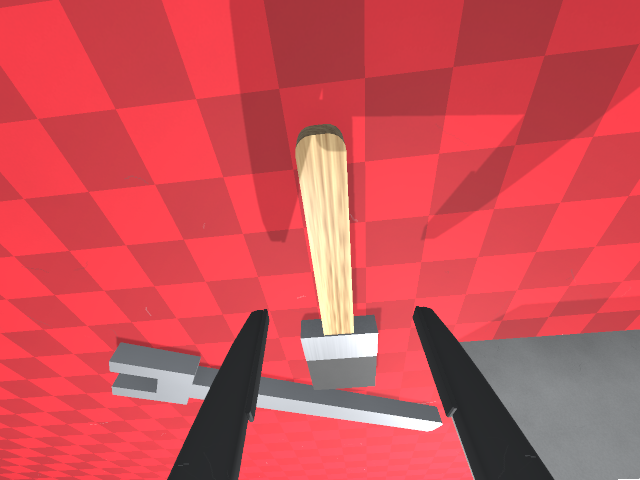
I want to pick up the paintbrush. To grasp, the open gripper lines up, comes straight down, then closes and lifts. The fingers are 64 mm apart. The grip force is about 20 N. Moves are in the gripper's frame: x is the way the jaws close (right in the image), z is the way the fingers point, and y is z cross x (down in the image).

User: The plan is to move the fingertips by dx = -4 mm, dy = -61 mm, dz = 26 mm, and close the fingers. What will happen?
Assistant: It's held firmly, and lifts cleanly.

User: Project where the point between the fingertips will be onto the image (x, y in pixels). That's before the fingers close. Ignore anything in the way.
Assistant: (332, 155)

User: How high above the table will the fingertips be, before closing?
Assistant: 6 mm

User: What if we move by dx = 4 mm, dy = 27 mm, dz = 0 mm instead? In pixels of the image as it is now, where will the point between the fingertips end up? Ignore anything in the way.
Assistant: (347, 346)

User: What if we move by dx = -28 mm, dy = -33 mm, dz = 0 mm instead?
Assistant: (269, 257)

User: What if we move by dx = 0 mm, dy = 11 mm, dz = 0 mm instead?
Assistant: (340, 327)

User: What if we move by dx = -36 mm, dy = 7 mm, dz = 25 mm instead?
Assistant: (269, 282)
